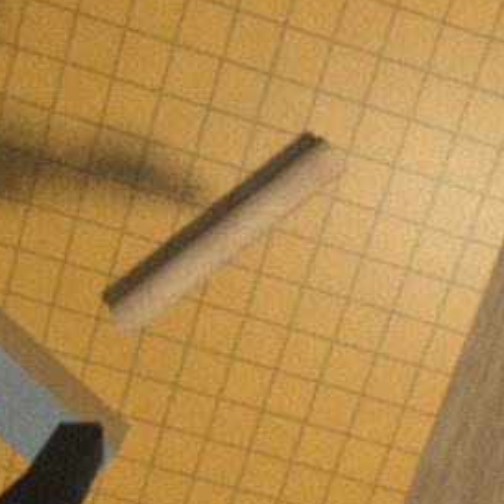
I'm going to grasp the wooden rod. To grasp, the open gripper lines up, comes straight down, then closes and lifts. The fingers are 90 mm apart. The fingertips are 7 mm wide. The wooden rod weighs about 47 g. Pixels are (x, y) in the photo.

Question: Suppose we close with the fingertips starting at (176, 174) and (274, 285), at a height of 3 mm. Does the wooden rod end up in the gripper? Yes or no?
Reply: Yes
